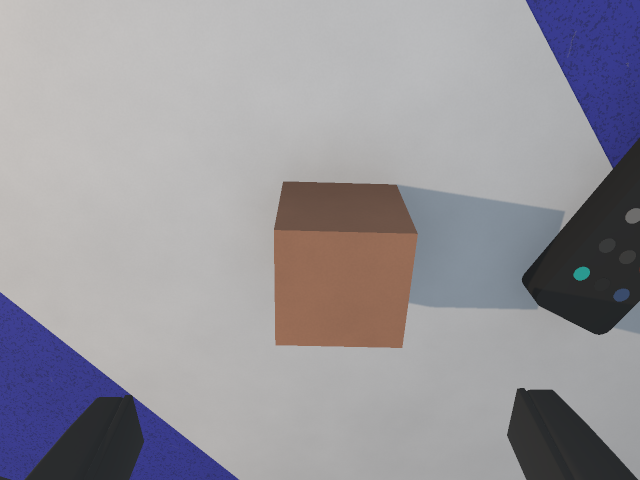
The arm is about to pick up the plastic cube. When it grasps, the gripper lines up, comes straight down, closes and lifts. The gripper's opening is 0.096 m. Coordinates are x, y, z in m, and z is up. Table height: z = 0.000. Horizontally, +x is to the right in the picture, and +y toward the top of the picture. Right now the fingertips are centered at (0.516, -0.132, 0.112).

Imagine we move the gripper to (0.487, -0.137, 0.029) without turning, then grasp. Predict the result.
A finger hits the plastic cube on the way in.

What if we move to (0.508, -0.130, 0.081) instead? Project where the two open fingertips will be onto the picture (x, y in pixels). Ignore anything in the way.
(146, 337) and (451, 332)

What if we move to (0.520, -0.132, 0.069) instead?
(192, 319) and (476, 313)

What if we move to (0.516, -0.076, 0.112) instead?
(93, 219) and (559, 210)

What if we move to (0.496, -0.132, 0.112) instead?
(59, 418) and (431, 411)

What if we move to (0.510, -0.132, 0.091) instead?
(142, 364) and (466, 358)

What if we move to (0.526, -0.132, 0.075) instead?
(205, 329) and (499, 324)

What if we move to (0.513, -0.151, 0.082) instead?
(168, 391) and (458, 386)
